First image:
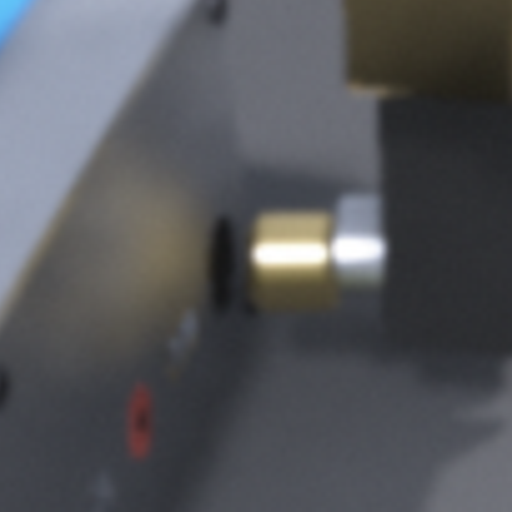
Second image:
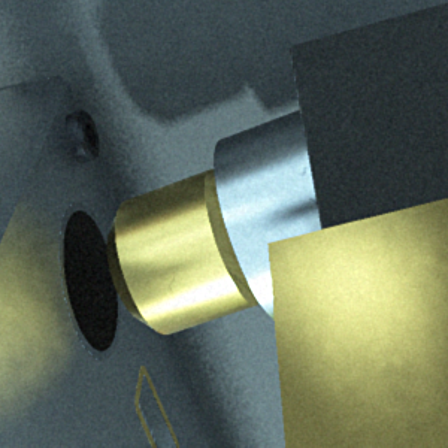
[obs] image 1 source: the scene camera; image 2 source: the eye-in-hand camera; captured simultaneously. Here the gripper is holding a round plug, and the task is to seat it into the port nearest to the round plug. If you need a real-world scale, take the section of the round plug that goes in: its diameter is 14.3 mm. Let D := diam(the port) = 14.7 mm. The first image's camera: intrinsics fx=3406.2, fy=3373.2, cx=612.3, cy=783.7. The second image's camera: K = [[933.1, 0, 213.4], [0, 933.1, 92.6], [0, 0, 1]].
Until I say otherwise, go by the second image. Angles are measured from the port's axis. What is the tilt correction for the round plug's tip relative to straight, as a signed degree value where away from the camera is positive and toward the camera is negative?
-4°
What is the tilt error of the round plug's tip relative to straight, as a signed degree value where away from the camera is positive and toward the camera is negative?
+4°
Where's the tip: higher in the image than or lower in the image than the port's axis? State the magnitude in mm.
lower, 0.1 mm
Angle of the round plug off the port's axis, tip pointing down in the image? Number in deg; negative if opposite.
7
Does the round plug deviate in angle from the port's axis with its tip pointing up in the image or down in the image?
down
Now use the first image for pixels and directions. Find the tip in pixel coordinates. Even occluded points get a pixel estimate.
(250, 264)
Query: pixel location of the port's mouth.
(221, 263)
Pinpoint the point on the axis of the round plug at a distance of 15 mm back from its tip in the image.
(351, 262)
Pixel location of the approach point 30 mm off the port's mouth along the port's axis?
(421, 273)
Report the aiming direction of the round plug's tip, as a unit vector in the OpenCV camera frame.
[-1.00, 0.01, 0.04]
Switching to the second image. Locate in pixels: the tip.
(130, 272)
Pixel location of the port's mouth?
(91, 279)
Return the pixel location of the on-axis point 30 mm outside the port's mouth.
(375, 219)
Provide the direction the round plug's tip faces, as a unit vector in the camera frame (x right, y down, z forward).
[-0.91, 0.35, 0.24]
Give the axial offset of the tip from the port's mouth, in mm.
4.3 mm
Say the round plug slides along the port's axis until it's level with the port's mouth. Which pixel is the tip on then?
(91, 280)
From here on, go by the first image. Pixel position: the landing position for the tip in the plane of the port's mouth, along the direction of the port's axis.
(221, 263)
